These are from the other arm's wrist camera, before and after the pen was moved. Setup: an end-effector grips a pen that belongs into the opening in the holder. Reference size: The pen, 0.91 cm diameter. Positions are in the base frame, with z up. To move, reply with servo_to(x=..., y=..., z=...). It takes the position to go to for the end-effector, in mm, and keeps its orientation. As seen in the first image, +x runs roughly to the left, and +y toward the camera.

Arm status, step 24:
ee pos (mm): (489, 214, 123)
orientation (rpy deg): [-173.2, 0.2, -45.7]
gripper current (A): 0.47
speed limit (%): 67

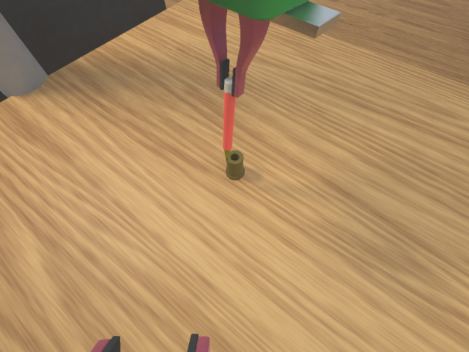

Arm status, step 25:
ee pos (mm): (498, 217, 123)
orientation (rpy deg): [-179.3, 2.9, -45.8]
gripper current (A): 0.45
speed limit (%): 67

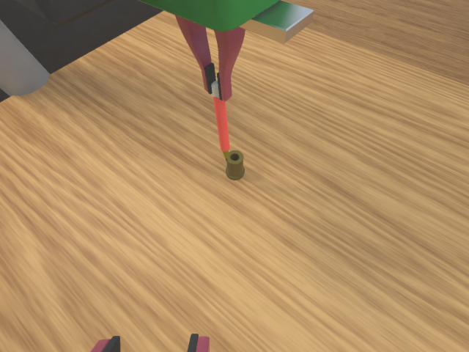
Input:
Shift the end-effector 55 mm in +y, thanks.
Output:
servo_to(x=498, y=272, z=123)

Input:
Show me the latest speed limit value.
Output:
67%
